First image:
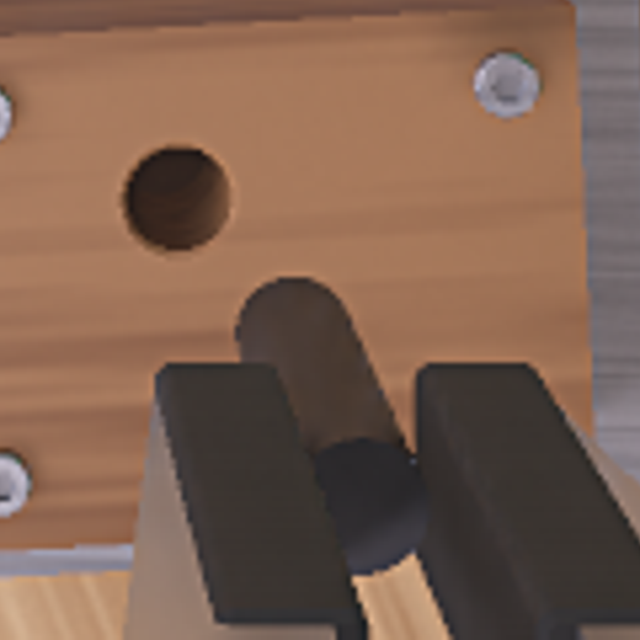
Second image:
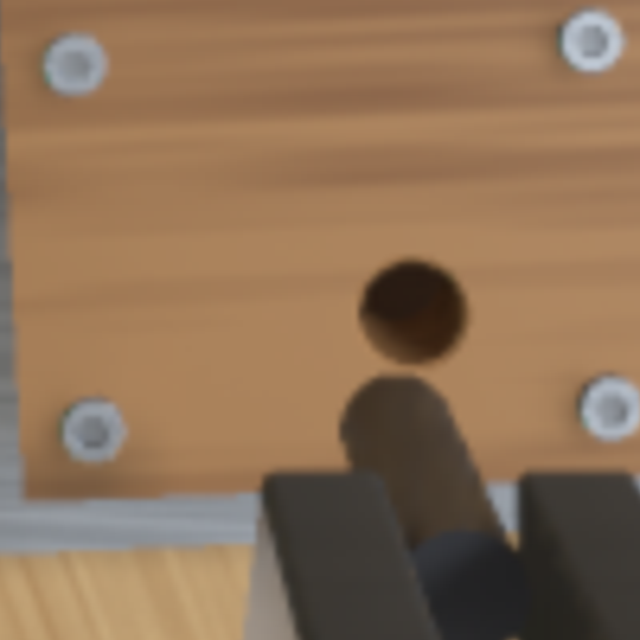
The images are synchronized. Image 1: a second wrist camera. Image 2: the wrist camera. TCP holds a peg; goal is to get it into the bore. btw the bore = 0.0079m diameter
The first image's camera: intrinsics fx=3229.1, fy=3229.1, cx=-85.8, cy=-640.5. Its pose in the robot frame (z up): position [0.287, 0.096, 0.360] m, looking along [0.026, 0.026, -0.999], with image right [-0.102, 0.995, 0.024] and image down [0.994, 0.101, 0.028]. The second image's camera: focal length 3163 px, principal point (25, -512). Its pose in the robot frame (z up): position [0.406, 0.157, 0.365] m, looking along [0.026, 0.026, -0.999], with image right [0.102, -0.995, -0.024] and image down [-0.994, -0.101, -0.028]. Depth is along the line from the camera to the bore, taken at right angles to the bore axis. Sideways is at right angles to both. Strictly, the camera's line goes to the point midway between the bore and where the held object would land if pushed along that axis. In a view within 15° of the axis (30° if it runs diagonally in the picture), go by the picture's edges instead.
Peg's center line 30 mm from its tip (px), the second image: (459, 588)
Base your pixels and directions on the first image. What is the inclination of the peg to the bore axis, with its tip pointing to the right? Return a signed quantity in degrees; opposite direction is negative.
+0.7
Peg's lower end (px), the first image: (293, 334)
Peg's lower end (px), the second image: (396, 430)
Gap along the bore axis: 31 mm
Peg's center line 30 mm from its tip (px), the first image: (357, 498)
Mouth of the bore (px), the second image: (411, 314)
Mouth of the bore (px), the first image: (179, 200)
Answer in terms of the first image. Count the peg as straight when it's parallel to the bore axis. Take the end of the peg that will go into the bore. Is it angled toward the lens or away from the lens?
Away from the lens
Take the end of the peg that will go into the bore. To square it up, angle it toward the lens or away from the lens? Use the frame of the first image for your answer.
Toward the lens
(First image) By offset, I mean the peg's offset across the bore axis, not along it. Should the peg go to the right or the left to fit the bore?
It should go to the left.
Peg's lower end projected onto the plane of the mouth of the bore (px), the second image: (358, 318)
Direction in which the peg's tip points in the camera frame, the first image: [0.00, 0.00, 1.00]
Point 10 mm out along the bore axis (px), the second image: (425, 346)
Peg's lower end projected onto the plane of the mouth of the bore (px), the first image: (234, 195)
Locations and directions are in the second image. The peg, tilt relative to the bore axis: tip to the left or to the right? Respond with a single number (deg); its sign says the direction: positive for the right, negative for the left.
-1.4
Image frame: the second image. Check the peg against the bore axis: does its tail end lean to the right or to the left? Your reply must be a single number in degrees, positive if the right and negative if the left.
+1.4
